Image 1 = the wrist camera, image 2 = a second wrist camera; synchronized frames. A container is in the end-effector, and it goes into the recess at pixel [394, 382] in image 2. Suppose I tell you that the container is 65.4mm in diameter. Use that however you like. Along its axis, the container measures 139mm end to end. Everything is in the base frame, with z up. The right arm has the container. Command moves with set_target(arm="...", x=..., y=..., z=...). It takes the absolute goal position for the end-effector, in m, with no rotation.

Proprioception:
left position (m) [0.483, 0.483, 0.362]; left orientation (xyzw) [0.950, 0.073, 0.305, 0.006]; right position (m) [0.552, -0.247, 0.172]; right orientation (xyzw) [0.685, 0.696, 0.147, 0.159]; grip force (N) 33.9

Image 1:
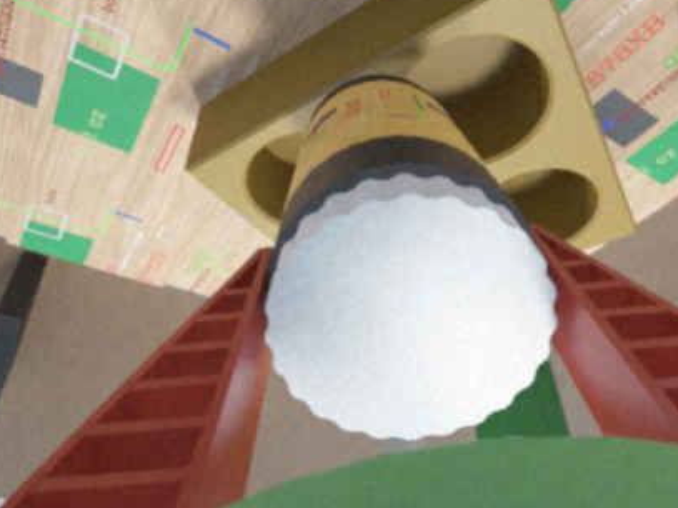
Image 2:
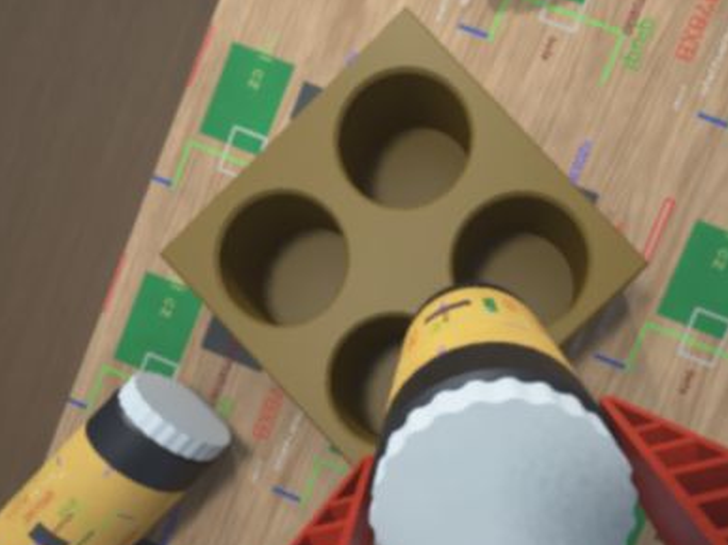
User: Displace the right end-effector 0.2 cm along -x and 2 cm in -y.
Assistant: set_target(arm="right", x=0.550, y=-0.267, z=0.172)

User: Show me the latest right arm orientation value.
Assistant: [0.685, 0.696, 0.147, 0.159]
